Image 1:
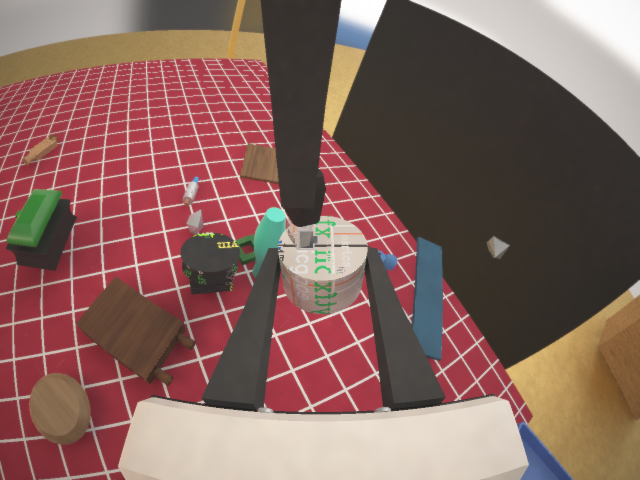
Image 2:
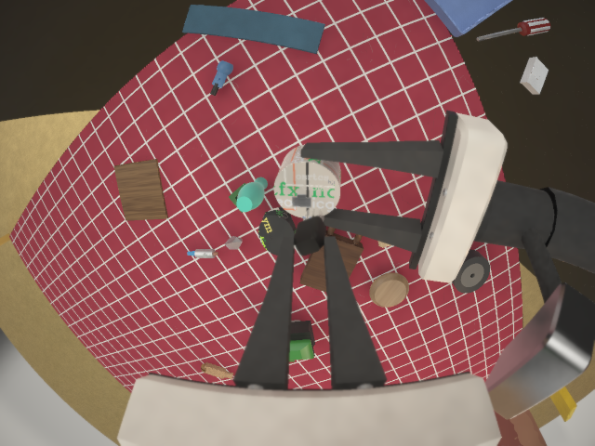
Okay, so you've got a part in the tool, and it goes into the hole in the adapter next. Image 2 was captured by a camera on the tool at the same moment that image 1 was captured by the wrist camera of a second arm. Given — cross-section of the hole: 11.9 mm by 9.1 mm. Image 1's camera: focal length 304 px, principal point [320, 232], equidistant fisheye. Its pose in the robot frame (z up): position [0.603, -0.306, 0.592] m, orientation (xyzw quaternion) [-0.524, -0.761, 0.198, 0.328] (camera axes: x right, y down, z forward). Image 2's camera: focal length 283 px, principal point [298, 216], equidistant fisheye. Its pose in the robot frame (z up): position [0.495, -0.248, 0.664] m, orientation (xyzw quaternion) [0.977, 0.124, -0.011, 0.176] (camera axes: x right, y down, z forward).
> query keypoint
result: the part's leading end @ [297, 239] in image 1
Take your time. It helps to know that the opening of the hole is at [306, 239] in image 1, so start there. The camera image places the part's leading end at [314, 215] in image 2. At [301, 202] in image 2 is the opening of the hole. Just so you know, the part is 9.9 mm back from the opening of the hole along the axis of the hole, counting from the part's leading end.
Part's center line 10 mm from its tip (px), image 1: [299, 222]
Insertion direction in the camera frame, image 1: [0.00, 0.73, 0.69]
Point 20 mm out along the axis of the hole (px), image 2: [297, 219]
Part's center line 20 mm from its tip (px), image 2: [310, 230]
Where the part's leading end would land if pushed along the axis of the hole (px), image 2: [315, 206]
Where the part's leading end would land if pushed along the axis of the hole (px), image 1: [298, 253]
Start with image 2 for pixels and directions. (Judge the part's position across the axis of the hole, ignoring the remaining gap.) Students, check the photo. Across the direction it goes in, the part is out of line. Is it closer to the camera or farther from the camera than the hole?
Farther
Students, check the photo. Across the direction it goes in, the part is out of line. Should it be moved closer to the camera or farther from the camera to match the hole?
Closer
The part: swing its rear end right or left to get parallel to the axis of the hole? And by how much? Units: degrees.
2.0° right
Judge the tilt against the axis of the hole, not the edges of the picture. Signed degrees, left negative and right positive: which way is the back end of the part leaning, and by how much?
-2.0°
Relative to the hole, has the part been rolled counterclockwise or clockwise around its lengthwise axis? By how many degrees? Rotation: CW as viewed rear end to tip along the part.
27.4° counterclockwise
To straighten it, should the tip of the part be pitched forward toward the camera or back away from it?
The tip should be pitched forward toward the camera.
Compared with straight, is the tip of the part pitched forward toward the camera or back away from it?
The tip is pitched back away from the camera.
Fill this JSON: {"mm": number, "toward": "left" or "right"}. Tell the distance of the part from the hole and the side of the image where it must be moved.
{"mm": 9.9, "toward": "left"}
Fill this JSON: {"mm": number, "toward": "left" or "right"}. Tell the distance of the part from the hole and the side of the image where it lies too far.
{"mm": 9.9, "toward": "right"}
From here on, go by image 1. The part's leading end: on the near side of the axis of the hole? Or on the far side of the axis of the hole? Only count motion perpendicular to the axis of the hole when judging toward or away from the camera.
Near side
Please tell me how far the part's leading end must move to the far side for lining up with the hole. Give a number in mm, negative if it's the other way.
9.2
